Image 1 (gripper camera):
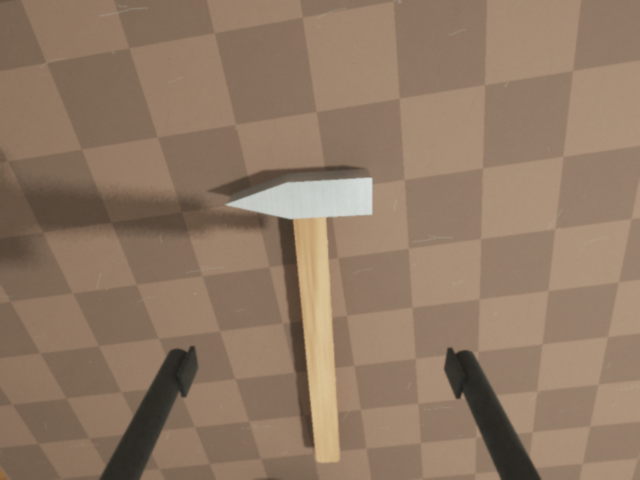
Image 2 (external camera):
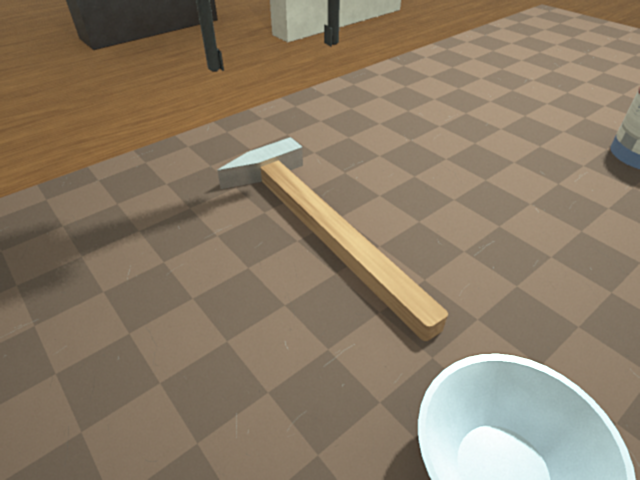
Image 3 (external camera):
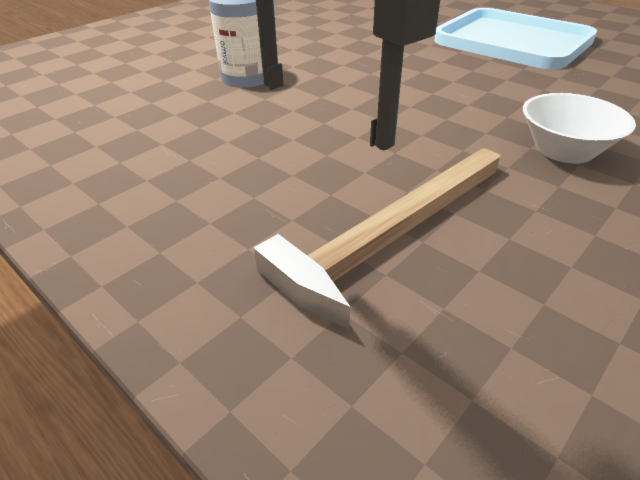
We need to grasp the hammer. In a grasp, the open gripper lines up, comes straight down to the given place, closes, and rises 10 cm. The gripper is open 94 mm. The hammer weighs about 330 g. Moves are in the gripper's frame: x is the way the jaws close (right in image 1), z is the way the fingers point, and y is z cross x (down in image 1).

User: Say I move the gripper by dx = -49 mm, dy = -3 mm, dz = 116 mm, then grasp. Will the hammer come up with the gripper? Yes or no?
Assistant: No

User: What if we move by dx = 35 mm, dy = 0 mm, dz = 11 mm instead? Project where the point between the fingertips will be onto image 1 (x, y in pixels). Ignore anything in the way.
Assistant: [407, 339]

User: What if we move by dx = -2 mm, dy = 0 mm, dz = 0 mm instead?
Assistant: [315, 357]

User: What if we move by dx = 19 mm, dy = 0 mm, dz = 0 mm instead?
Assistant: [370, 358]

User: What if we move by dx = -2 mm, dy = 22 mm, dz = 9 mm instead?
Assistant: [316, 383]
